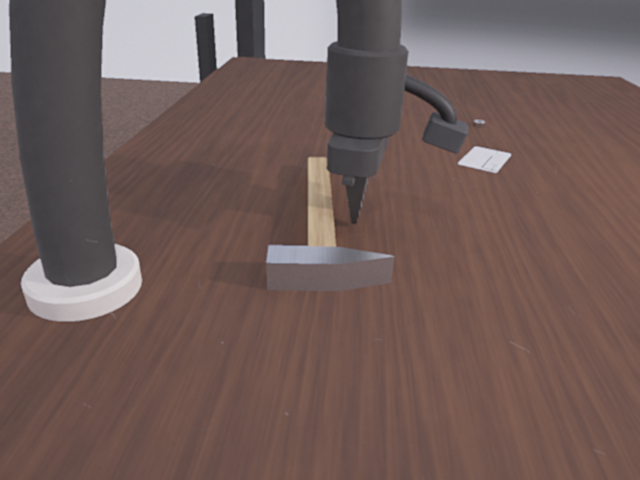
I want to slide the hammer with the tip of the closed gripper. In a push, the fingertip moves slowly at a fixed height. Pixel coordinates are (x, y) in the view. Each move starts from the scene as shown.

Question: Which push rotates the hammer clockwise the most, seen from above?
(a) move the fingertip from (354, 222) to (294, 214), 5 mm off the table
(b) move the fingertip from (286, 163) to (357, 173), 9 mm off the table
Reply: (b)

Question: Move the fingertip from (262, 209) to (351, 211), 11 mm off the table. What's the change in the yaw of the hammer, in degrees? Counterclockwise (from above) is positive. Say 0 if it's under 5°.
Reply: -24

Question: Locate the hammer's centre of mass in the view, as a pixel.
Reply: (318, 258)

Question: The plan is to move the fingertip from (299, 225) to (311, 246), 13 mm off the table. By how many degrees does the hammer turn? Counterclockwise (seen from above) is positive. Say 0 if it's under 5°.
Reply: -9

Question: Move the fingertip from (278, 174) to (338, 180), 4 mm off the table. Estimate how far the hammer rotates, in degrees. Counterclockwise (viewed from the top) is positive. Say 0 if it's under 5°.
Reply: -12

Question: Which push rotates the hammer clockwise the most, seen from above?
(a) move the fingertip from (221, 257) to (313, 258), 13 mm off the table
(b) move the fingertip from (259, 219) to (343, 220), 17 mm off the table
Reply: (b)
